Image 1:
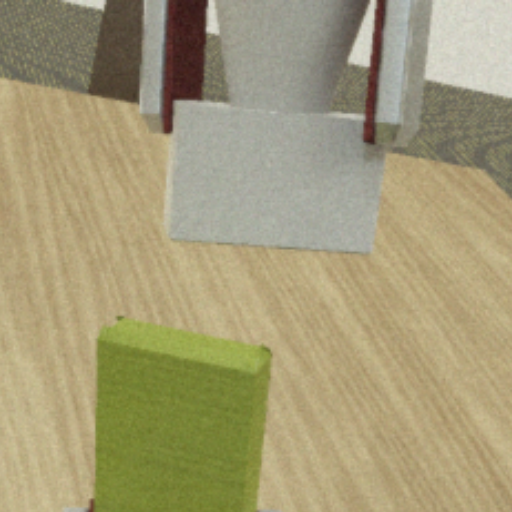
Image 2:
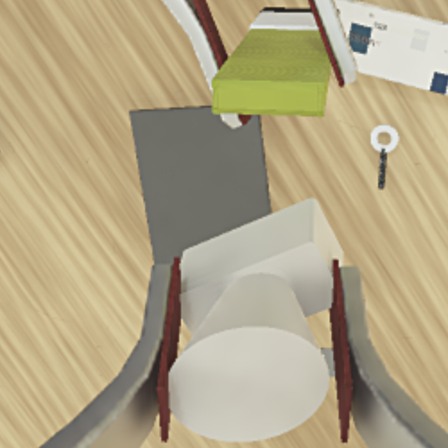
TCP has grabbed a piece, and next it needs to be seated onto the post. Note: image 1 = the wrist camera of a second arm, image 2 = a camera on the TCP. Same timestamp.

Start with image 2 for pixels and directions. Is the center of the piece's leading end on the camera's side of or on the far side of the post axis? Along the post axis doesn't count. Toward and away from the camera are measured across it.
far side

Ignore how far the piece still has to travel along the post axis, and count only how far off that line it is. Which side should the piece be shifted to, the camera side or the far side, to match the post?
The camera side, 23 mm.

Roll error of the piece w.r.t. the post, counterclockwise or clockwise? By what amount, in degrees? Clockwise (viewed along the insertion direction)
counterclockwise, 26°

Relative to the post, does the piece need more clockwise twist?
Yes.

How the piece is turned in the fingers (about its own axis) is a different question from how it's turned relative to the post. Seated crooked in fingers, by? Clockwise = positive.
-27°

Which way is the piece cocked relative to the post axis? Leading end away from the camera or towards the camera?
towards

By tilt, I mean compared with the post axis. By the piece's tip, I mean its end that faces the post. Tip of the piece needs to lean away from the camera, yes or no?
Yes

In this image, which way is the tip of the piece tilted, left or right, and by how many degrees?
Left, 4 degrees
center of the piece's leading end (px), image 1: (265,240)
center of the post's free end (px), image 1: (184,336)
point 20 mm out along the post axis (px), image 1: (196,138)
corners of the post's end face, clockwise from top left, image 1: (98,328), (119,312), (272,344), (255,362)
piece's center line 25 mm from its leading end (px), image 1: (289,9)
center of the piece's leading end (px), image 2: (262,251)
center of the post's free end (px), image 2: (267,99)
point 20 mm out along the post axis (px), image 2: (254,129)
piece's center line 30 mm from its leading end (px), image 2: (249,362)
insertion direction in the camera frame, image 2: [0.08, -0.39, 0.92]
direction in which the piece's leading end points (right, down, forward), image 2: [0.04, -0.52, 0.85]
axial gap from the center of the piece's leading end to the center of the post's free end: 4 mm
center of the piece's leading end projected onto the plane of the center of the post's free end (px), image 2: (264,244)
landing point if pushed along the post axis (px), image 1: (262,269)

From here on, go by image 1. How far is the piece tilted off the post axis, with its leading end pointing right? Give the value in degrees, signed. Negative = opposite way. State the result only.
-1

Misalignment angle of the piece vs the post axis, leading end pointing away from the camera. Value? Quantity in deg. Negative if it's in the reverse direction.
-9

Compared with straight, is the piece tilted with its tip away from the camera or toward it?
It's tilted with its tip toward the camera.
